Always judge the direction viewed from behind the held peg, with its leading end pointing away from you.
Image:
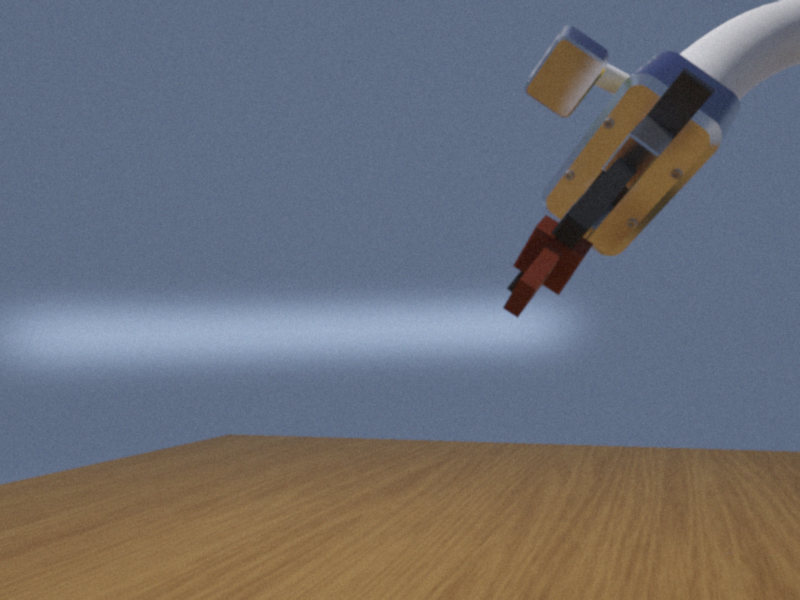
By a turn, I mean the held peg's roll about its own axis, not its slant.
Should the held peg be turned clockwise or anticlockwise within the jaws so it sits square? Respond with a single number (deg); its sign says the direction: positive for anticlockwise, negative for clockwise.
6

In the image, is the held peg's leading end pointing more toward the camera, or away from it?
Toward
